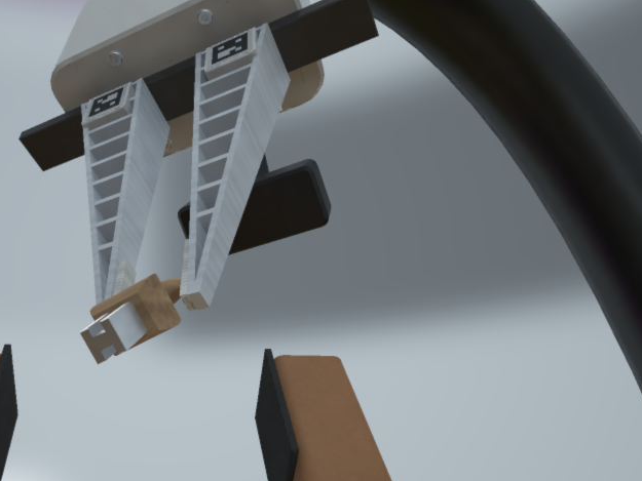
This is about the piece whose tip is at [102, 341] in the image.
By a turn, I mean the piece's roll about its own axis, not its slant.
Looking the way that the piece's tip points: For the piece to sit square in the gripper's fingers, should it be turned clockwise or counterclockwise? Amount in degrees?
Counterclockwise, 11 degrees
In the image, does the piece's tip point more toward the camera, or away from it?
Toward
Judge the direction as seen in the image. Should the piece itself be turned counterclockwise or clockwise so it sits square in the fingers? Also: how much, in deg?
Clockwise, 11 degrees
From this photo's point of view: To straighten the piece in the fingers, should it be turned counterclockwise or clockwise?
Clockwise
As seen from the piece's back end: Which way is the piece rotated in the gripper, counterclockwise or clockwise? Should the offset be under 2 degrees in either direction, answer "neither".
Clockwise
